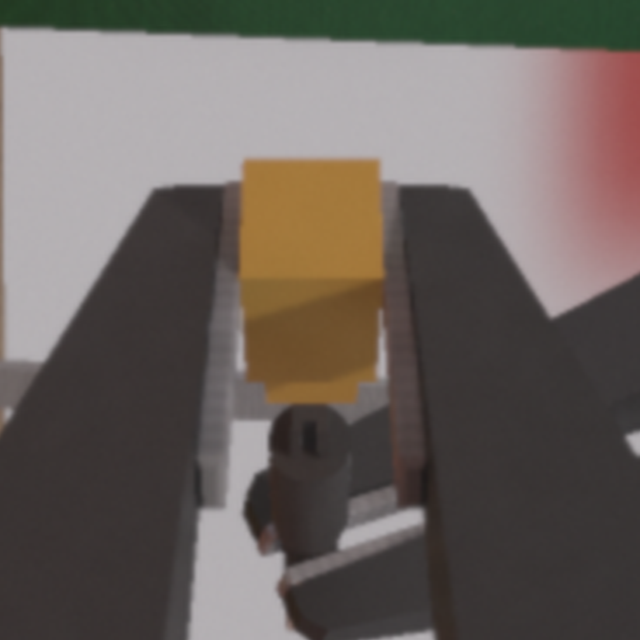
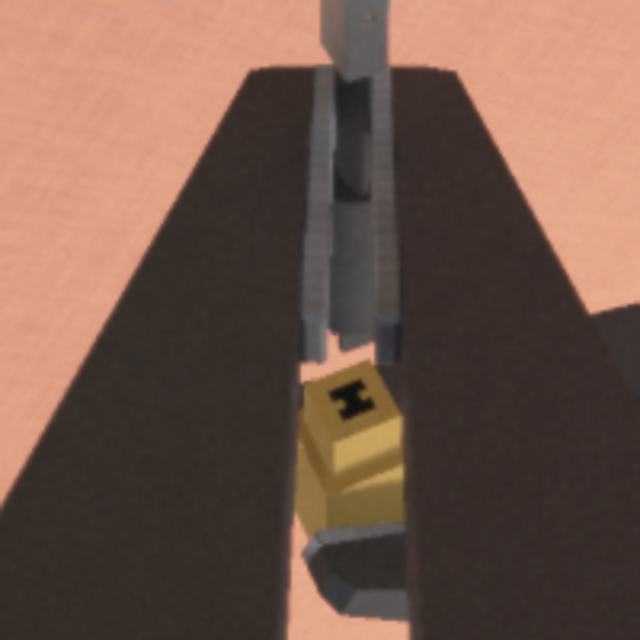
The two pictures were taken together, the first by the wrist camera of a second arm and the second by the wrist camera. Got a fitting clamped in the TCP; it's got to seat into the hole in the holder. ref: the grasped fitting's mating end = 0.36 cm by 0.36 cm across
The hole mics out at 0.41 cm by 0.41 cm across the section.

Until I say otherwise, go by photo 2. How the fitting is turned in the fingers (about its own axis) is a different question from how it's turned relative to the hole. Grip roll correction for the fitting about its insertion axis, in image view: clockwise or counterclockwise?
clockwise
